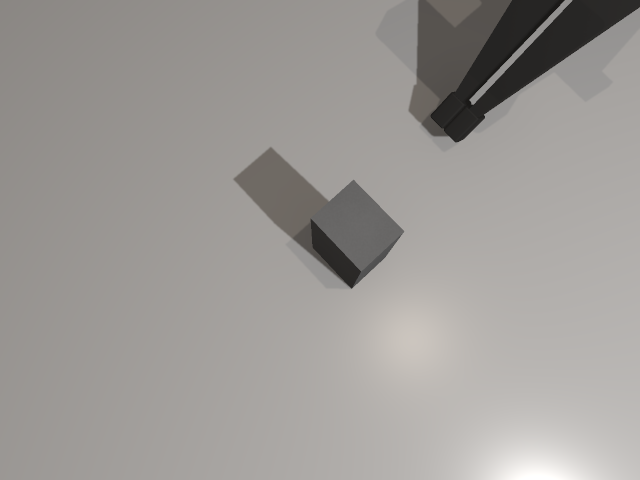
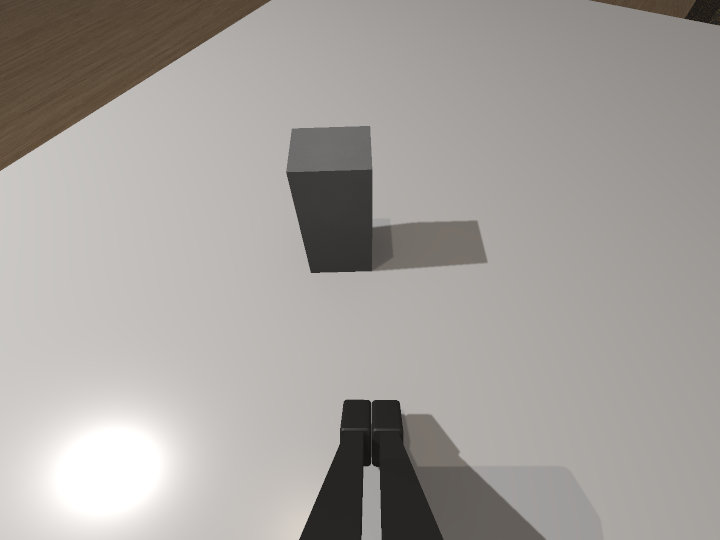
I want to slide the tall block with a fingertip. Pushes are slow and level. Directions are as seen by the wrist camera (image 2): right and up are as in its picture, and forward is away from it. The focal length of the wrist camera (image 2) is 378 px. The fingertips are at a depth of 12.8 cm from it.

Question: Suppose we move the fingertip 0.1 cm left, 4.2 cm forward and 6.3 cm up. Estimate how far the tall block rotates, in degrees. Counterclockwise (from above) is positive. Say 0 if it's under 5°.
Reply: 24

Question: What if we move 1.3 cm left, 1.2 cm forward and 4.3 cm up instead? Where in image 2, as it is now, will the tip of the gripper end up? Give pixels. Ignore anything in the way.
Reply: [336, 287]

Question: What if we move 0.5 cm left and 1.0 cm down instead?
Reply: [356, 446]
